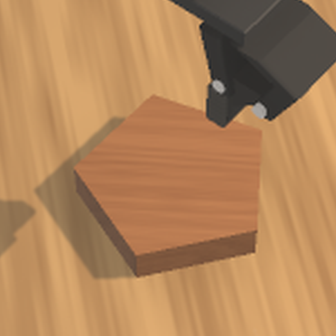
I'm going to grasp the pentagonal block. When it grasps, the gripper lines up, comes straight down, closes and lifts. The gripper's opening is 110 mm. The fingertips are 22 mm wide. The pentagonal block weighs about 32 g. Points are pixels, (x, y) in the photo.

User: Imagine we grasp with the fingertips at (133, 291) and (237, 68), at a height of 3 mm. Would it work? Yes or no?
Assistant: Yes
